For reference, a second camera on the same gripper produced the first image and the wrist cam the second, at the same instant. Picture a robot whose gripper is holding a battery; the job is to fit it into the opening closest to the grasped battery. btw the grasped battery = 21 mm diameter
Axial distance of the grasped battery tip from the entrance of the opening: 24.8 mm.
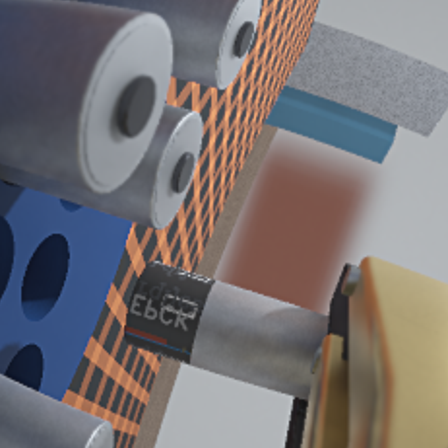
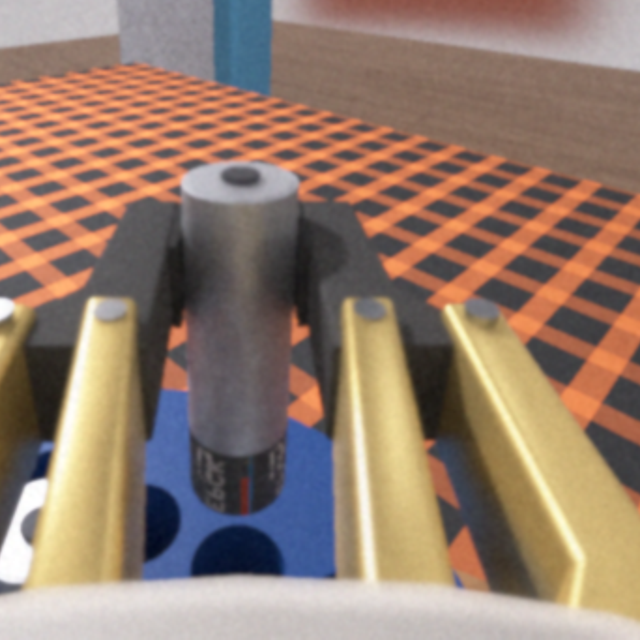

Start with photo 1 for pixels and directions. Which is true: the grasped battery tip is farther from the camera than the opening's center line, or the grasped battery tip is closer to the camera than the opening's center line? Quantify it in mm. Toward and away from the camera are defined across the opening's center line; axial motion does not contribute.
3.7 mm farther
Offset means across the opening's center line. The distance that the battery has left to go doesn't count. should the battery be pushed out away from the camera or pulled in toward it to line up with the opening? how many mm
pulled in toward the camera, 3.7 mm
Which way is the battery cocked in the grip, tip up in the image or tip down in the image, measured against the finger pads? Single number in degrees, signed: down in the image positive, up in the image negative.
0
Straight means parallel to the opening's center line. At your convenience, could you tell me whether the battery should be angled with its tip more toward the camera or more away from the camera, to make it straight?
Away
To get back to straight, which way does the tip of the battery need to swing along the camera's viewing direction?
Away from the camera
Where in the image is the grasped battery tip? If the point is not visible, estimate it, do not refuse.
(140, 302)
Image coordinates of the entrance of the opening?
(46, 277)
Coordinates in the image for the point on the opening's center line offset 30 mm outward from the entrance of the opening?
(152, 317)
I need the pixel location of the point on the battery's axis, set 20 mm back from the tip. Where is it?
(217, 327)
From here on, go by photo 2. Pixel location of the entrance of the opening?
(237, 568)
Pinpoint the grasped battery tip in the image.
(237, 475)
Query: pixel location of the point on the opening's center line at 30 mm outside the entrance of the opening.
(237, 475)
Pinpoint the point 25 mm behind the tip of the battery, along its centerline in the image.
(238, 384)
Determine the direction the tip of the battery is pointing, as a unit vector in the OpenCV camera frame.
[-0.01, 0.93, 0.36]
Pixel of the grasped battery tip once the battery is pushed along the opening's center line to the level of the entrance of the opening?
(237, 550)
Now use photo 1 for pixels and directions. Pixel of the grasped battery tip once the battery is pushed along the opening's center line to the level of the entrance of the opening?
(55, 271)
